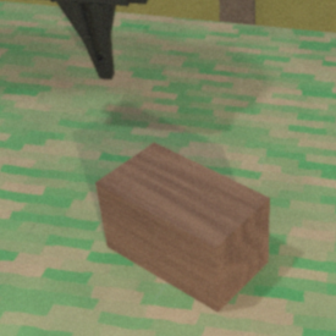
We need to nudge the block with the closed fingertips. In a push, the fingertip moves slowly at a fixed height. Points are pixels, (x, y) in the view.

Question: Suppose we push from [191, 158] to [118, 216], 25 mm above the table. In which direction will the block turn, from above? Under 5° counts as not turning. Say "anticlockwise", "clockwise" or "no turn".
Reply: anticlockwise
